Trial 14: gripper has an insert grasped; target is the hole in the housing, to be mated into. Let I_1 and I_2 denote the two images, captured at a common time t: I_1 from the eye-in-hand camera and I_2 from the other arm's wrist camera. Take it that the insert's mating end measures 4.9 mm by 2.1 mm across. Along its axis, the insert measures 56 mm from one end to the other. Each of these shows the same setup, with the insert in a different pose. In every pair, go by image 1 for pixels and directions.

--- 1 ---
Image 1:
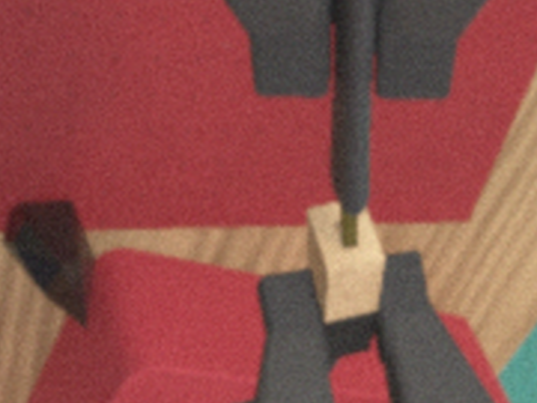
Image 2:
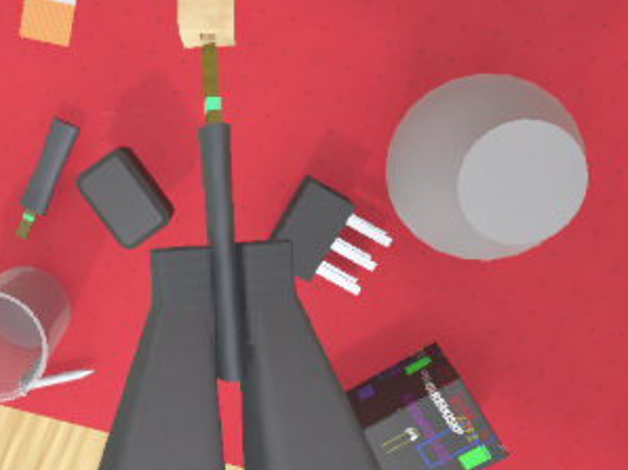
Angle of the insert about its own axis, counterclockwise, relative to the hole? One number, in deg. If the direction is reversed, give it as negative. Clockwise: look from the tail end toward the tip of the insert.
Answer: -9
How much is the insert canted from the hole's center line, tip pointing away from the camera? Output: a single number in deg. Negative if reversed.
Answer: 2
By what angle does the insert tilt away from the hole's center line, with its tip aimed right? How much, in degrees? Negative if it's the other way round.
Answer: 2
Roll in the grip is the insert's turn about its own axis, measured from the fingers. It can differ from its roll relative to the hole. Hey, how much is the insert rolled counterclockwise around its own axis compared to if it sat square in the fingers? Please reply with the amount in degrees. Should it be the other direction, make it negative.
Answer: 9
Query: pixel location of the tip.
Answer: [348, 233]
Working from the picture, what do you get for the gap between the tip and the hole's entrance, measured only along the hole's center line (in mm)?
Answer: 1.7 mm

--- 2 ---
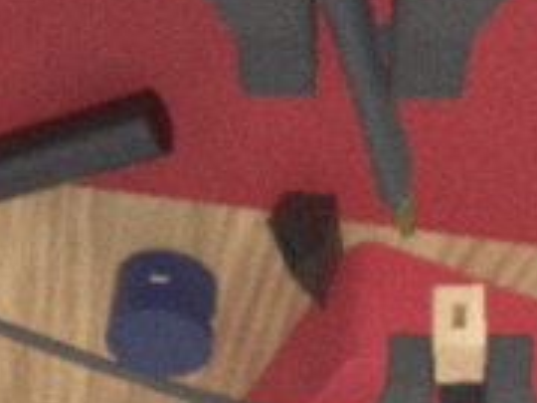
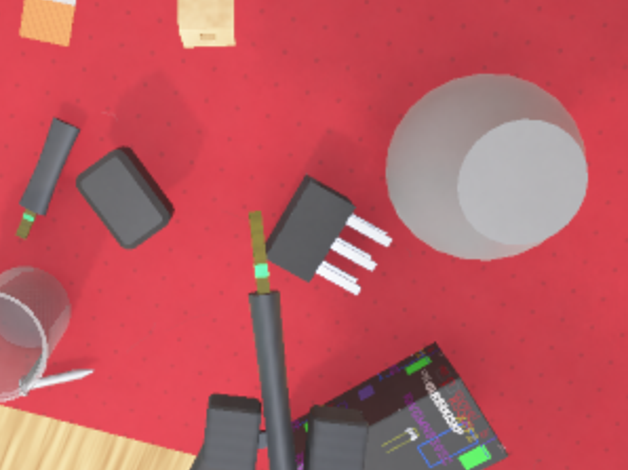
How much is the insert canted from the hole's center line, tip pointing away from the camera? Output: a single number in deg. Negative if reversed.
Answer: 3
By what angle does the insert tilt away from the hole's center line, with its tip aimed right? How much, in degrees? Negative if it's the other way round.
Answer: 5
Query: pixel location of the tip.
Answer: [408, 222]
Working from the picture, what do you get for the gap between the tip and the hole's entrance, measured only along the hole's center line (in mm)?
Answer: 29.7 mm

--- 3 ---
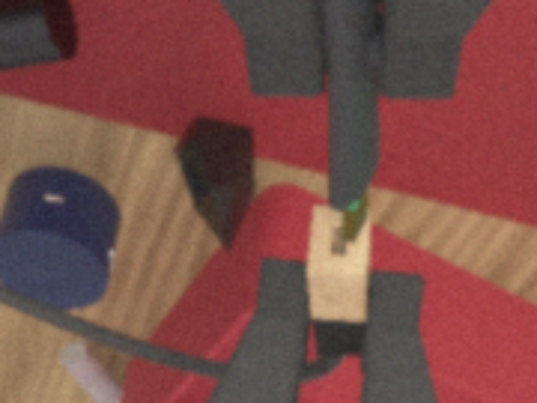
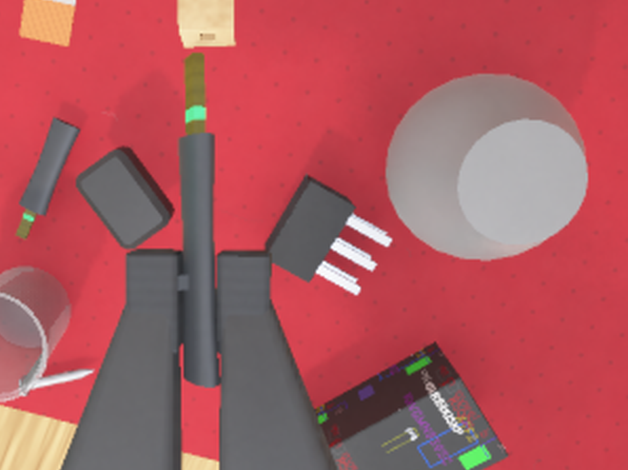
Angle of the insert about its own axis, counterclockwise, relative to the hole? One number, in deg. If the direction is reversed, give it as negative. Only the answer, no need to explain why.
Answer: -20
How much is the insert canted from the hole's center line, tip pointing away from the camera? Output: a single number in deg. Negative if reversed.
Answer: 0
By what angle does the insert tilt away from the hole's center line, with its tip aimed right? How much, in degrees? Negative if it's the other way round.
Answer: 0
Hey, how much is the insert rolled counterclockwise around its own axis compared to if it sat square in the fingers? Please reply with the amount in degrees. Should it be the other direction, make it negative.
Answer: -24
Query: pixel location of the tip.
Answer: [354, 229]
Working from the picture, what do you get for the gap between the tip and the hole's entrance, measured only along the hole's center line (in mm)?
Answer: 2.9 mm

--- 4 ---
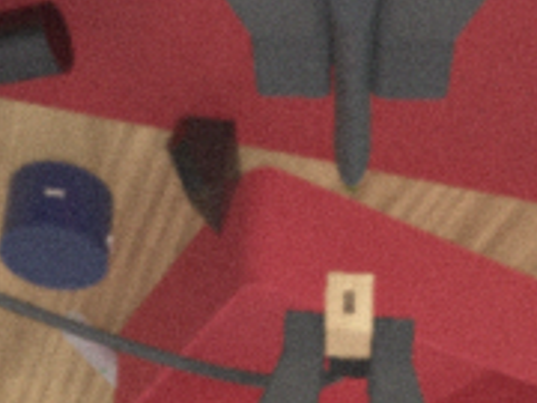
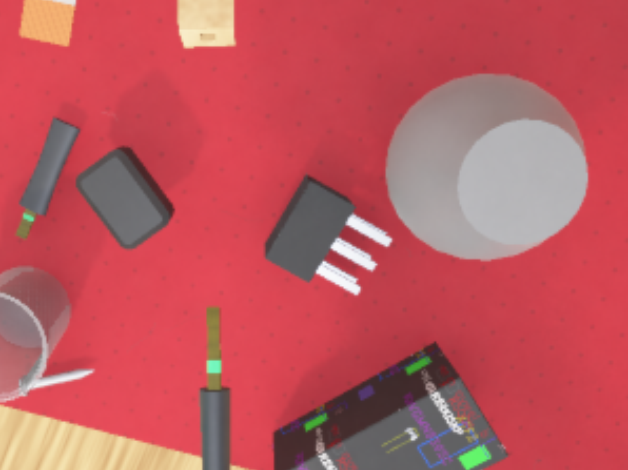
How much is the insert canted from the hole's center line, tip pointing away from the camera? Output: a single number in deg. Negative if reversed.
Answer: 10
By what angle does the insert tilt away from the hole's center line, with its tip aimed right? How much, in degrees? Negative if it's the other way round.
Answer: 0
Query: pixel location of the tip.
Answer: [351, 177]
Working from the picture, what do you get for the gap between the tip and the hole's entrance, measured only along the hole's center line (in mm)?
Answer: 46.0 mm

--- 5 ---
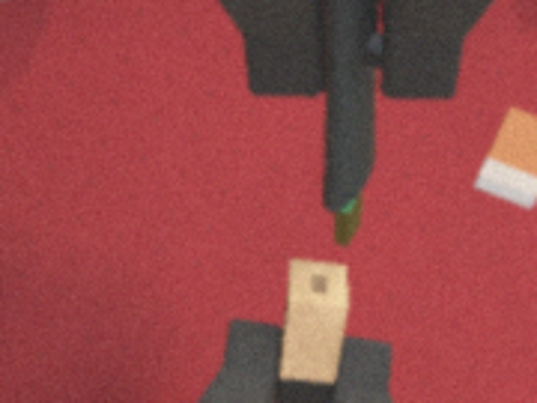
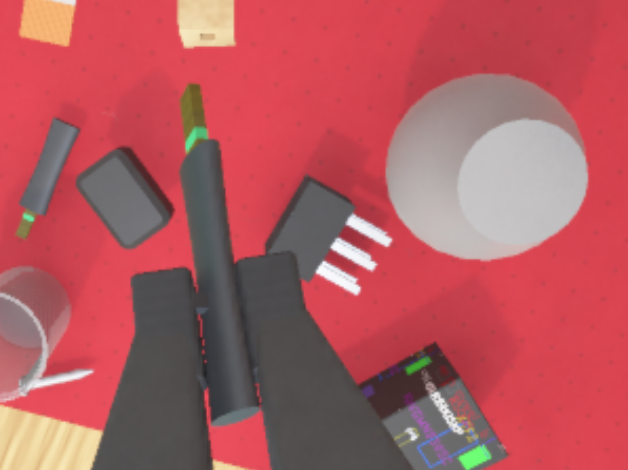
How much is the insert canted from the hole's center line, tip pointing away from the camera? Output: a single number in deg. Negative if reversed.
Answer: 26
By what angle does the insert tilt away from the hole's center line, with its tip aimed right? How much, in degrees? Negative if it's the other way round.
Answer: 5
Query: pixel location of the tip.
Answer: [347, 233]
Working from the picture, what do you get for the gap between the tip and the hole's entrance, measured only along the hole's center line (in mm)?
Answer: 8.8 mm

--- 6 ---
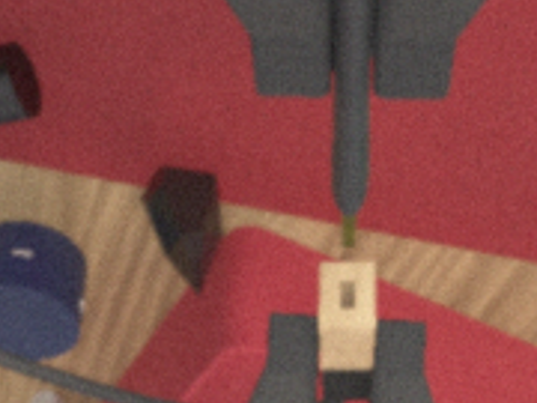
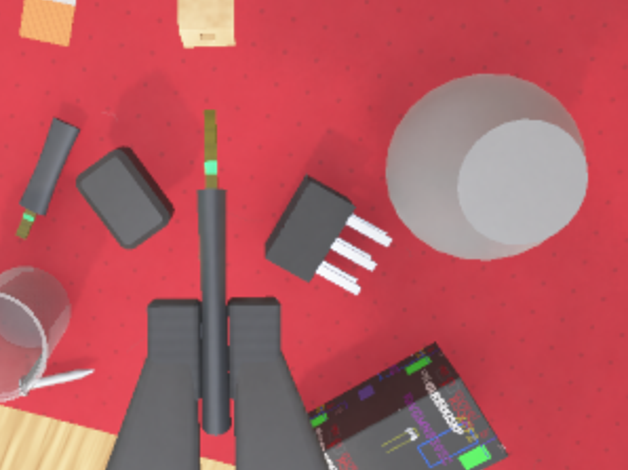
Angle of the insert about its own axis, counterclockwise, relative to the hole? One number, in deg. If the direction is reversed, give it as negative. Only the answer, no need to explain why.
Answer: -1
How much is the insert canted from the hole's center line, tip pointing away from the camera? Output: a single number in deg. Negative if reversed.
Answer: 0
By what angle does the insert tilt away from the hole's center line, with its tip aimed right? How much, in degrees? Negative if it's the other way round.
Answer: 0
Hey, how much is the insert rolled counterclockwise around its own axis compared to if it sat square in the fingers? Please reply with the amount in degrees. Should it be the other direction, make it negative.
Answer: 0
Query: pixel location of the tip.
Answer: [348, 233]
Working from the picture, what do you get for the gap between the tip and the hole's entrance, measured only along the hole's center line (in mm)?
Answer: 11.9 mm
